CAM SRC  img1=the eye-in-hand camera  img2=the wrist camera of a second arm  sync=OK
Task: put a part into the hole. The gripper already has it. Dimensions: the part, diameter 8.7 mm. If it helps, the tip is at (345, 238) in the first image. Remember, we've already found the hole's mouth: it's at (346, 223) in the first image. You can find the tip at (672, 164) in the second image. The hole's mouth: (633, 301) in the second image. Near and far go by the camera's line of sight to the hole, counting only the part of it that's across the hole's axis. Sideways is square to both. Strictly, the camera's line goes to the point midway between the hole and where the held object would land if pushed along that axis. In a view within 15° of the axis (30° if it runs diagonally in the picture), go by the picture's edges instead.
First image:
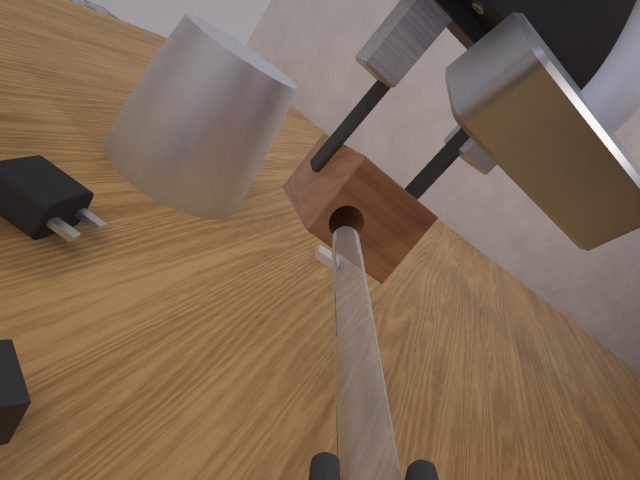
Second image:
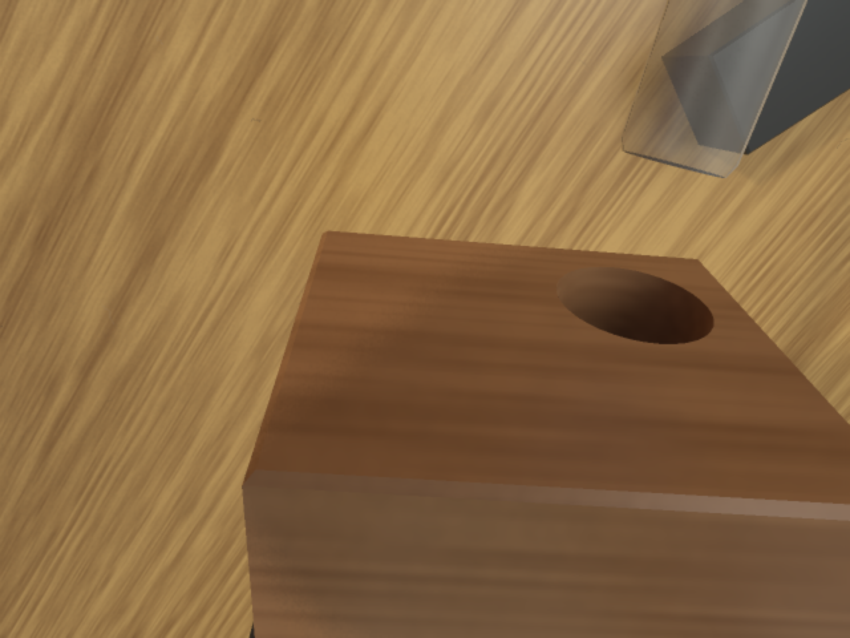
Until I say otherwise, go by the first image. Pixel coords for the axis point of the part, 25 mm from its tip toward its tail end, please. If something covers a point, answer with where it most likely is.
(348, 271)

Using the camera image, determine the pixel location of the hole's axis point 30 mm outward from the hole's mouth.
(373, 254)

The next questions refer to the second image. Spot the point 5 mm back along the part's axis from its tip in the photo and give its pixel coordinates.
(698, 96)

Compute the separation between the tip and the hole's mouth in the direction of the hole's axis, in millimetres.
10.4

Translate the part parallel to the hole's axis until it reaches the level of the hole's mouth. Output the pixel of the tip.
(635, 284)

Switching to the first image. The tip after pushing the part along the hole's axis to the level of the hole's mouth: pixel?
(337, 228)

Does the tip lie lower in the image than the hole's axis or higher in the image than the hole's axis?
Lower

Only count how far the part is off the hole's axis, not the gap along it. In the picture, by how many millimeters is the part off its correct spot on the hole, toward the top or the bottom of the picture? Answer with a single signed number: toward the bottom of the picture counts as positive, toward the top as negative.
+1.6 mm

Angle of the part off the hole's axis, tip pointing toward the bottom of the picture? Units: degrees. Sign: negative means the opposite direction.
-1.8

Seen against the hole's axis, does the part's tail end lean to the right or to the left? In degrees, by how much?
12.3° left

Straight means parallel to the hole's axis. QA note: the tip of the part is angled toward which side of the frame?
Right
